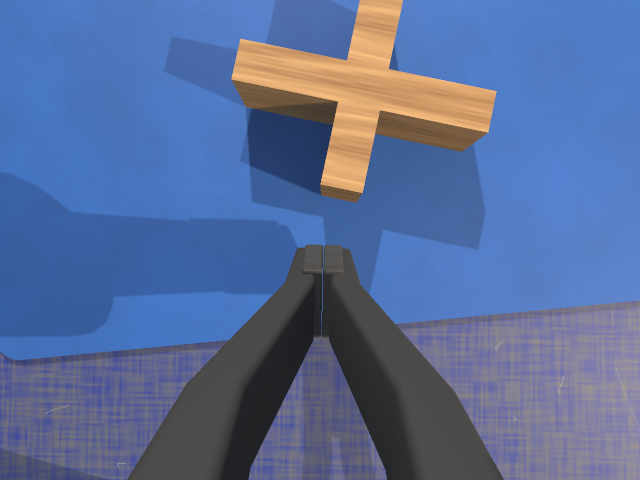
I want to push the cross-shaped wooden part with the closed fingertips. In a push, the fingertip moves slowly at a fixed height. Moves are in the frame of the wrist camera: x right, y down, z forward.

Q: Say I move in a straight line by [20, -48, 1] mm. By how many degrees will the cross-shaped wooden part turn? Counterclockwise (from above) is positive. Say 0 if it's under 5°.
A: 16
